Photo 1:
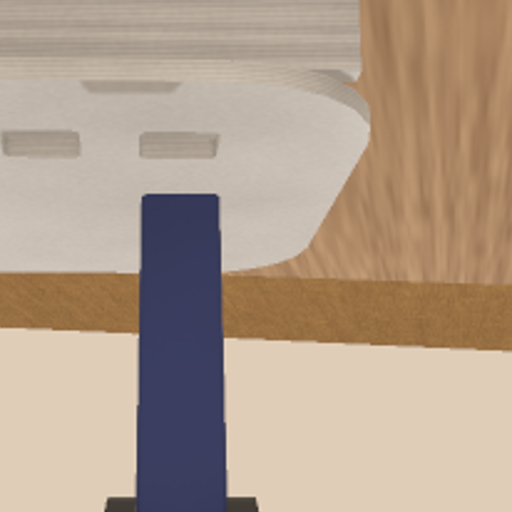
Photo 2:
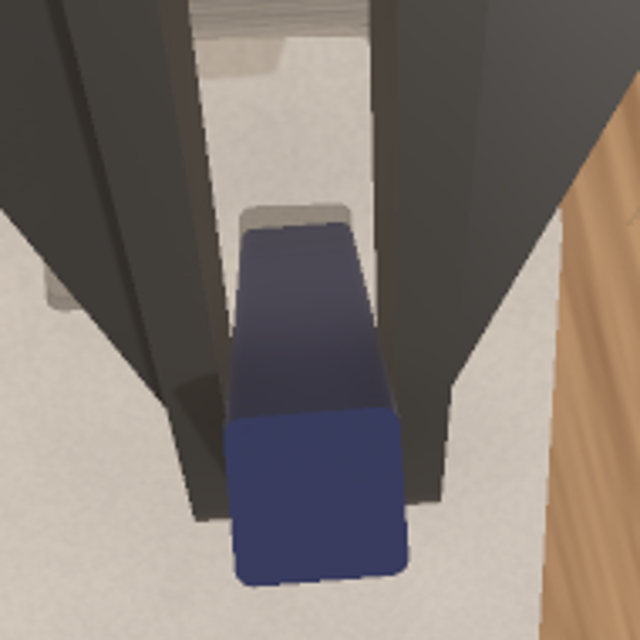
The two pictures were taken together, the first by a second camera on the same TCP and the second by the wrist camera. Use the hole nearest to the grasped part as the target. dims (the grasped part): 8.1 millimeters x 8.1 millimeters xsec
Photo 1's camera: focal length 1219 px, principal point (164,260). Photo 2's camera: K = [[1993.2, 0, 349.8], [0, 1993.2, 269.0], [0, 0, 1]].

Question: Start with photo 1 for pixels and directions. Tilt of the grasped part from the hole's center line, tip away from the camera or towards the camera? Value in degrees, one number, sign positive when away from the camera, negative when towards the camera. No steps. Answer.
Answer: 19

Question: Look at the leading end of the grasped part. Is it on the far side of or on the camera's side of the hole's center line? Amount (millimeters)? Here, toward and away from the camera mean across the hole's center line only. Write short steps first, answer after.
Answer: Photo 1: tip at (180,216), hole at (178,145)
Photo 2: tip at (300,280), hole at (296,254)
Let g be the gap along the axis, d the offset away from photo 1's camera, and s the offset to the right in photo 1
s ≈ 0.2 mm
In photo 1 it looks 7.4 mm out along the axis: 0.94 g + 0.34 d = 7.4
In photo 2 it looks 1.9 mm out along the axis: 0.49 g + 0.87 d = 1.9
Solving: g = 8.9 mm, d = -2.8 mm
Answer: 2.8 mm to the camera's side

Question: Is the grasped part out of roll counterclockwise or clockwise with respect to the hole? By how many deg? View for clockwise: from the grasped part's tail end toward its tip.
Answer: 3° counterclockwise
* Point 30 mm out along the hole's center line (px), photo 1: (179,419)
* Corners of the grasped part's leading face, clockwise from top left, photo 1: (140,193), (219,193), (218,238), (143,238)
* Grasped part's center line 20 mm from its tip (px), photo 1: (181,384)
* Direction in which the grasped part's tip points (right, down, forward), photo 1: [0.00, -0.83, 0.55]
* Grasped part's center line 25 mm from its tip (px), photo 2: (306,357)
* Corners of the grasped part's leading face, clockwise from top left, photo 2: (239,229), (352,221), (360,330), (249,339)
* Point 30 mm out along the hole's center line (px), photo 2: (313,482)
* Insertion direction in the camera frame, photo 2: [-0.06, -0.49, 0.87]
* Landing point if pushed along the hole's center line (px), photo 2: (295,222)
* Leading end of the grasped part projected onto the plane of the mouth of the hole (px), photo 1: (180,137)

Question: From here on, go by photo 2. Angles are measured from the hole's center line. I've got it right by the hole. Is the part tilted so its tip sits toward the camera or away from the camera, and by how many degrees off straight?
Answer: Tip away from the camera, 19°

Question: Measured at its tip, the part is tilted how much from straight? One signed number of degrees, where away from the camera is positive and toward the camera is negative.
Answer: +19°
